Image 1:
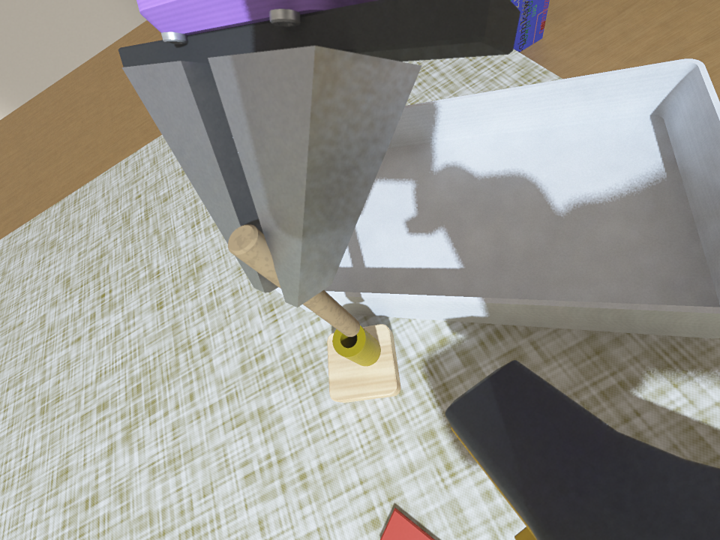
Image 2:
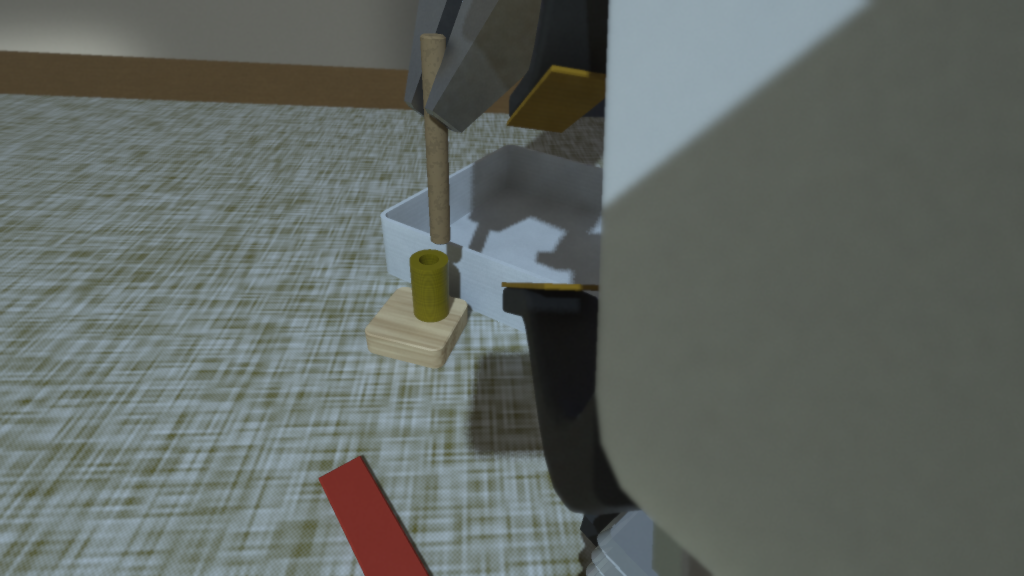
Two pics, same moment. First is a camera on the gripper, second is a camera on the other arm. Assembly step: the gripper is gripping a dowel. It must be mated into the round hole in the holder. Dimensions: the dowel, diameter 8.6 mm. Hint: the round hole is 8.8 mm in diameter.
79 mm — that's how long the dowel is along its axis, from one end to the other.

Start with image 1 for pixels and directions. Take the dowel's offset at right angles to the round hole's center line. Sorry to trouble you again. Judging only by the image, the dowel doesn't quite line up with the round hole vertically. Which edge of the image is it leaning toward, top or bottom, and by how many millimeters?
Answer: Top, 2.5 mm
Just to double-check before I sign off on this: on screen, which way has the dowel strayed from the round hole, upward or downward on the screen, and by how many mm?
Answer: Upward, 2.5 mm
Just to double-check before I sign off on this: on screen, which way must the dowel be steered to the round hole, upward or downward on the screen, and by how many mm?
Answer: Downward, 2.5 mm
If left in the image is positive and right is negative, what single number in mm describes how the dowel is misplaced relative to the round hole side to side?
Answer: -4.7 mm
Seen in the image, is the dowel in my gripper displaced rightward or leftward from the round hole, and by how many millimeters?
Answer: Rightward, 4.7 mm
